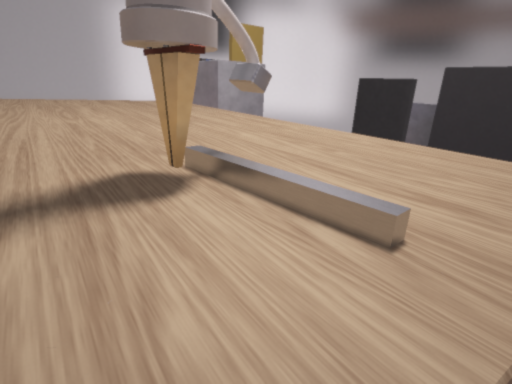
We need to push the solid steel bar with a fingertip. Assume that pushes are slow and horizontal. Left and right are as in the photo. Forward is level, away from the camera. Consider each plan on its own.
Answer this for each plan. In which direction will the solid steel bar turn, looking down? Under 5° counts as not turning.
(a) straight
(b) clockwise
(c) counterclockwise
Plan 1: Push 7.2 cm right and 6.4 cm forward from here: b
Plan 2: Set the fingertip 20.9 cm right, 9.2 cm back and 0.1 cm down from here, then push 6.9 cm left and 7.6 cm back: b
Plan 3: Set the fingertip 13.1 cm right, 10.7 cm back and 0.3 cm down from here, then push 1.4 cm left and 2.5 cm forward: a
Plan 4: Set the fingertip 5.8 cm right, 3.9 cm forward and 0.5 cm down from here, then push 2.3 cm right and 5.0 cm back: a
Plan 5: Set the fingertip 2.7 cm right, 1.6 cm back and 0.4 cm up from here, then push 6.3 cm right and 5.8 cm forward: b
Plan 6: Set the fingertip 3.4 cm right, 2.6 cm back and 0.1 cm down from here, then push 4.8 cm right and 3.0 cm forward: b
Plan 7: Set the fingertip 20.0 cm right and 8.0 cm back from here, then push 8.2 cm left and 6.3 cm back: b
